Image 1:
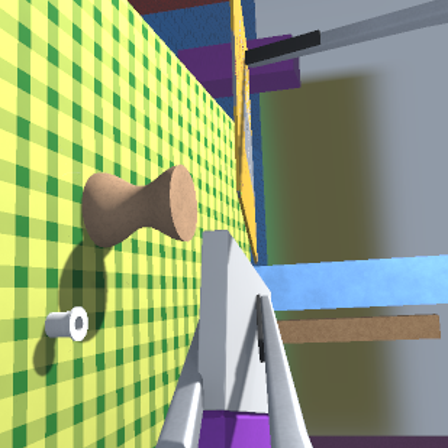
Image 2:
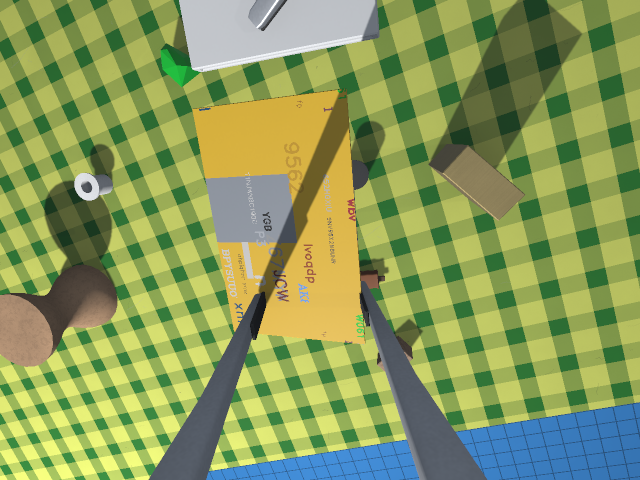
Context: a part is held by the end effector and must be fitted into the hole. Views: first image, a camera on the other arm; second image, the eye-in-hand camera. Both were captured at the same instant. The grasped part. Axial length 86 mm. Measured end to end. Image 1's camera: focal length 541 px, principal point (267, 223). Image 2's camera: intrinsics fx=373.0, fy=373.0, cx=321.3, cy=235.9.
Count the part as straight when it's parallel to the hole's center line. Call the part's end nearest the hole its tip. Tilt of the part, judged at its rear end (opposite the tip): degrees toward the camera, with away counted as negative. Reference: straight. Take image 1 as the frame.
-3°
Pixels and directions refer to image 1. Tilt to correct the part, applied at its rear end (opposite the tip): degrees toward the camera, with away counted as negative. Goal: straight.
3°
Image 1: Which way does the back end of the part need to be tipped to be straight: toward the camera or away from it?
The back end needs to be tipped toward the camera.
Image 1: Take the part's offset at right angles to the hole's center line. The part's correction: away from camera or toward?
Toward the camera.
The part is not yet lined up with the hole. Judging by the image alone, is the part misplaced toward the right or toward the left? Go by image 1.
Toward the right
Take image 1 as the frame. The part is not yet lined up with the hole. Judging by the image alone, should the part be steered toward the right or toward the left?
Toward the left
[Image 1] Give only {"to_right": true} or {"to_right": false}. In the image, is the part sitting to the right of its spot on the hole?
{"to_right": true}
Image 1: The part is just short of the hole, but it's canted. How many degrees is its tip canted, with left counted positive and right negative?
-2°
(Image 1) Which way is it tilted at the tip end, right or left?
right
